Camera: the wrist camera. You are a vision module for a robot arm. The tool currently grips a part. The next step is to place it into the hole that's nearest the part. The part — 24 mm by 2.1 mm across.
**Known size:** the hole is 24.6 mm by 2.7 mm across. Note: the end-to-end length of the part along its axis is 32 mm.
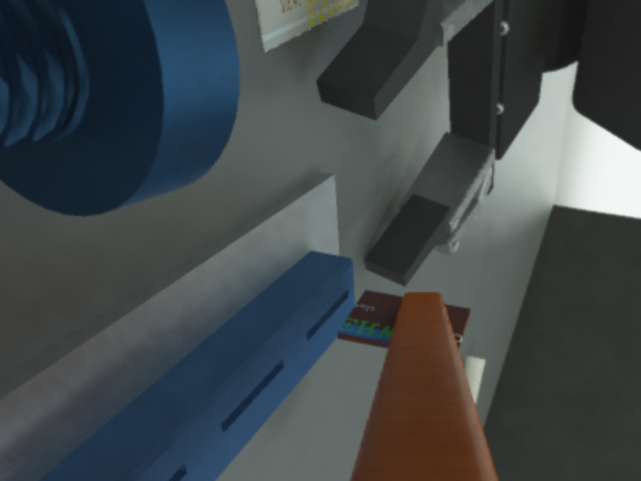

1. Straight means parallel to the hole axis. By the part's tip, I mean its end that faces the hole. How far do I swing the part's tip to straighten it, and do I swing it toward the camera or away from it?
7°, away from the camera
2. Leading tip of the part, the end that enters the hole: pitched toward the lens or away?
Toward the lens
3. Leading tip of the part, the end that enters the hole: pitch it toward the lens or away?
Away
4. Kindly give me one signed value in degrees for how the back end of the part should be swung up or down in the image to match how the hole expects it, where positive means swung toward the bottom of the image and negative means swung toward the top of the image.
+2°
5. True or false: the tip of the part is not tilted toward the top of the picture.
True
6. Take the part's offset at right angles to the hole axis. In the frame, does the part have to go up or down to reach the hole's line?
It has to go down in the frame.
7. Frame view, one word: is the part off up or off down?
up
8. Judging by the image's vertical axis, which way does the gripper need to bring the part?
Down
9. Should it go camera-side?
Yes.
